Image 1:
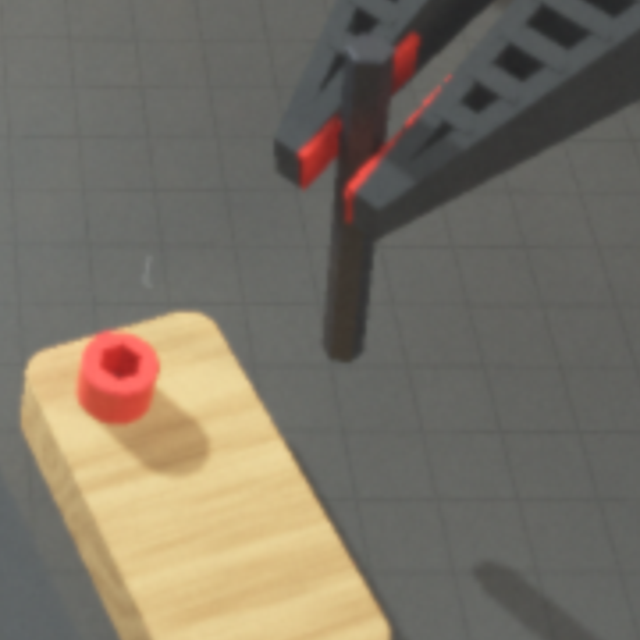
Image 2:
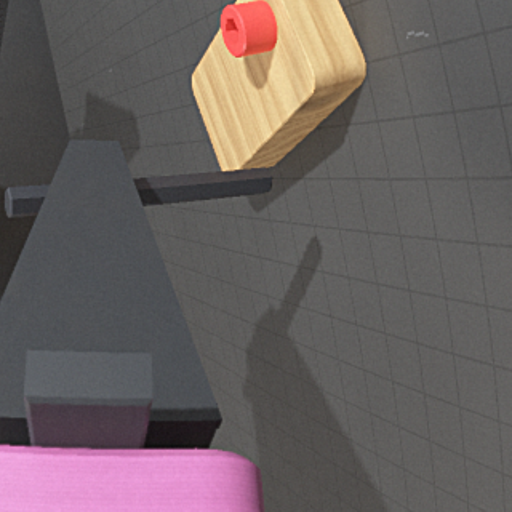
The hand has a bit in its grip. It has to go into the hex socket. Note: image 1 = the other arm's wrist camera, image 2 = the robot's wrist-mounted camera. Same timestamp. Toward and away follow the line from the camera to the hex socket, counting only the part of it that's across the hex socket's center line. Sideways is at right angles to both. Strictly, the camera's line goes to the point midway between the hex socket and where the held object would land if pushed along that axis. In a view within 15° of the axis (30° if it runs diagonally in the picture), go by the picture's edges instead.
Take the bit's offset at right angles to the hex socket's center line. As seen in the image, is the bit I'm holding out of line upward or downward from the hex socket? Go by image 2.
downward
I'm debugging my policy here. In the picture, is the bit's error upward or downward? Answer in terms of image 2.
Downward
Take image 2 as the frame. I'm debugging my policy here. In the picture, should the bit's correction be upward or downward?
Upward
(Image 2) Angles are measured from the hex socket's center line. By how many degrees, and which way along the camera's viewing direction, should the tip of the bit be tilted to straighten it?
6° toward the camera
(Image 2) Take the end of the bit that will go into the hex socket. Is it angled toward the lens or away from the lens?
Away from the lens
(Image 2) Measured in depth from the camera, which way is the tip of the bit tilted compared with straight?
Away from the camera
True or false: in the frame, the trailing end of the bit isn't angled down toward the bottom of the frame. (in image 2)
True
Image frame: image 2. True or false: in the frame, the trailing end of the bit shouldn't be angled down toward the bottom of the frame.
False
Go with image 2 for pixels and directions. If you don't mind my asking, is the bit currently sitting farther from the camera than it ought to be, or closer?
closer
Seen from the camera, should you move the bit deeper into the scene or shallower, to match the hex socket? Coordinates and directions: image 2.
Deeper
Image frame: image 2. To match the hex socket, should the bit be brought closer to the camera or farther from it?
Farther
